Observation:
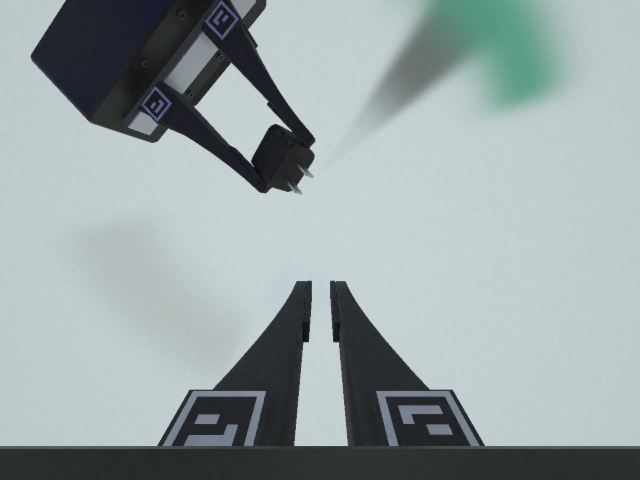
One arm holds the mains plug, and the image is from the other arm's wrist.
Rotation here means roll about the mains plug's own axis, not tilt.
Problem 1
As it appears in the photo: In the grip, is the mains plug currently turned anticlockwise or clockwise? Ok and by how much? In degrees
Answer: 15 degrees anticlockwise
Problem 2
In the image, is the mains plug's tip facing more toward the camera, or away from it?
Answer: toward
